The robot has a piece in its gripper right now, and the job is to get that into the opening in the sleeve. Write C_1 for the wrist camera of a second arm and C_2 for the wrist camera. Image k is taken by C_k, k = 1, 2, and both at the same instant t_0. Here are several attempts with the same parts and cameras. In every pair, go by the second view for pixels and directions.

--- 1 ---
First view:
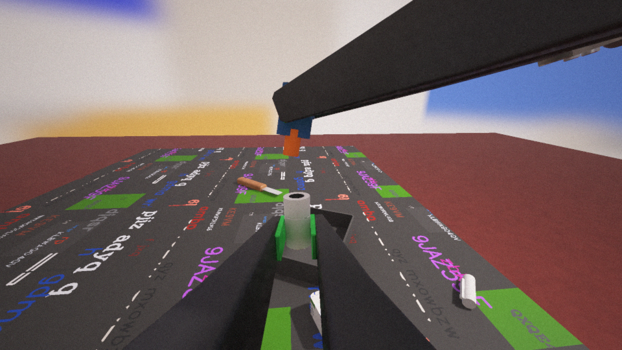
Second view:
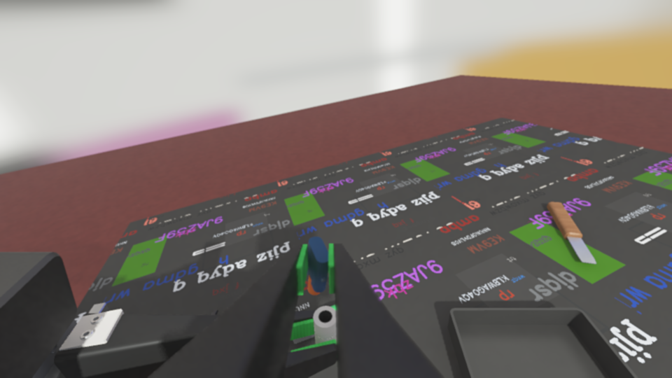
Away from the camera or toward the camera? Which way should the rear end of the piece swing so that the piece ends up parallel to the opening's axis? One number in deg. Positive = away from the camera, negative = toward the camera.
9
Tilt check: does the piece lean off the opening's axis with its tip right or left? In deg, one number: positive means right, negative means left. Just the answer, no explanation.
-6
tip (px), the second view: (314, 289)
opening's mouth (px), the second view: (325, 316)
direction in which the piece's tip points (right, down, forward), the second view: [-0.12, 0.81, 0.58]

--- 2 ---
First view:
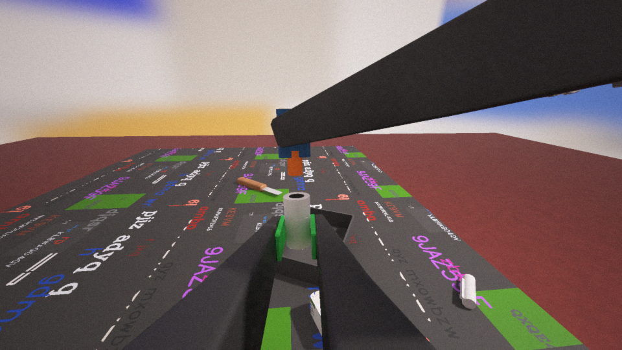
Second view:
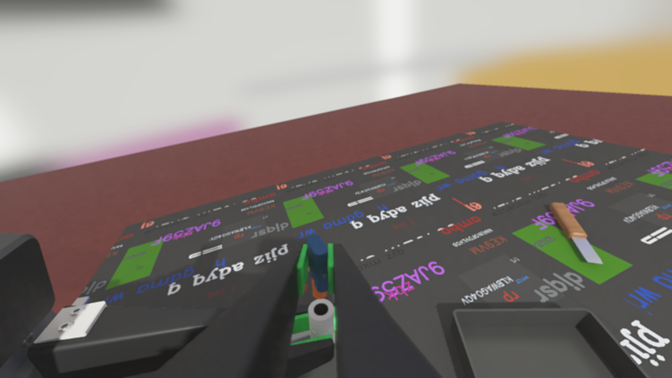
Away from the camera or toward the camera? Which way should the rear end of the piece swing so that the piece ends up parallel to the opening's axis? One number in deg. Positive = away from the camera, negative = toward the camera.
0
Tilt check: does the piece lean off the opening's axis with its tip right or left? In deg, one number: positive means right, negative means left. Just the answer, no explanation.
0
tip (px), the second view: (320, 293)
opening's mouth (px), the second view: (320, 309)
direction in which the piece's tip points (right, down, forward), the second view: [0.01, 0.90, 0.43]
